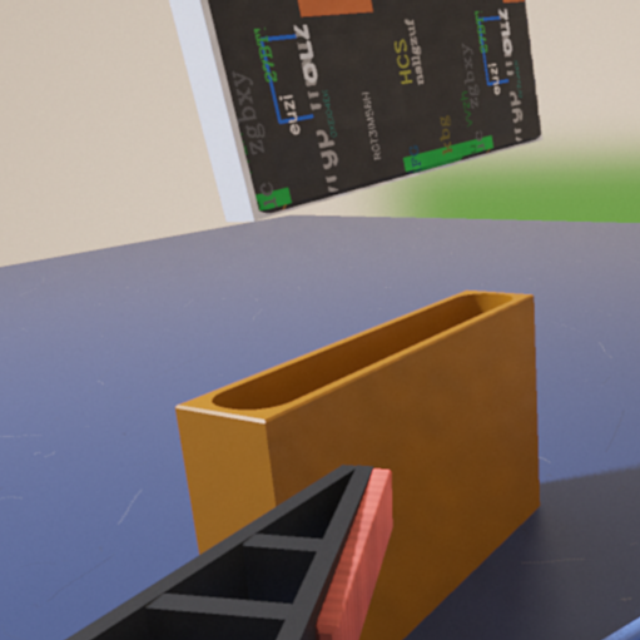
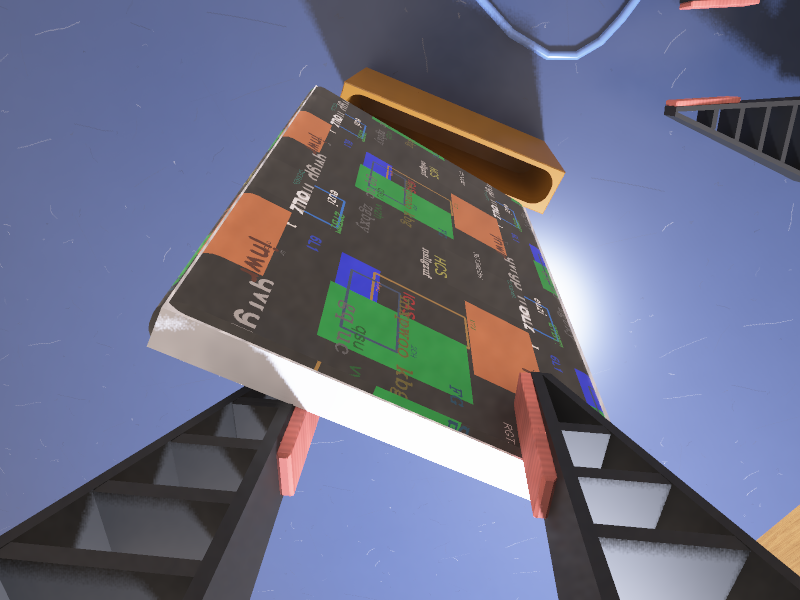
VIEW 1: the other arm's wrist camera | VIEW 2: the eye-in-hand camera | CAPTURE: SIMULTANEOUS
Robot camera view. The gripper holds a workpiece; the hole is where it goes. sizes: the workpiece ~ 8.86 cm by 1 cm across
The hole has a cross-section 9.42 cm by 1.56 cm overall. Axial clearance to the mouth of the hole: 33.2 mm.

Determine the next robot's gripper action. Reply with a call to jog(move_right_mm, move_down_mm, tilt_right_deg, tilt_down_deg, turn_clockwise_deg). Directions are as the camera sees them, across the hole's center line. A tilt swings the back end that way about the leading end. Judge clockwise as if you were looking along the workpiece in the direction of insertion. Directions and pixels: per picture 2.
jog(9.9, 4.7, -4, -6, -10)
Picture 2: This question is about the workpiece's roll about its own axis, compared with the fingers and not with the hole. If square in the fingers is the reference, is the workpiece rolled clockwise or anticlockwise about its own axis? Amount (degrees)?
Clockwise, 28°
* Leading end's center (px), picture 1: [412, 173]
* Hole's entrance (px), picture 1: [391, 338]
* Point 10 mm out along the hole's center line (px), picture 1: [387, 292]
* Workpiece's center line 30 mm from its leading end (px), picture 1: [385, 20]
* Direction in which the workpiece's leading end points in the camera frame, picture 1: [0.15, 0.93, 0.34]
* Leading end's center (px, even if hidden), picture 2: [420, 158]
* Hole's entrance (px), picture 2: [448, 150]
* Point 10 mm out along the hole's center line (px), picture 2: [447, 156]
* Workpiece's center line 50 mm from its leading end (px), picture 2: [420, 220]
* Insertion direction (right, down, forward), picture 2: [0.09, -0.49, 0.87]
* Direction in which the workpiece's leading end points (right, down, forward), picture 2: [0.03, -0.57, 0.82]
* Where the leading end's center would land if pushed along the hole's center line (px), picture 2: [424, 139]
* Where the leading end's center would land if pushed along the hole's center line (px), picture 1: [422, 326]
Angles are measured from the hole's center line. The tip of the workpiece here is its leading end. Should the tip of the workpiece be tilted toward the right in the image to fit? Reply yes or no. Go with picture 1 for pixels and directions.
no
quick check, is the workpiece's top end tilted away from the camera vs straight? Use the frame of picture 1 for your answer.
no
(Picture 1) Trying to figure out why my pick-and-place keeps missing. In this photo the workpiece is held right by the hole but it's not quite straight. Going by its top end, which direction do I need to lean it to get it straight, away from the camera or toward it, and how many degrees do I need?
Away from the camera, 2°
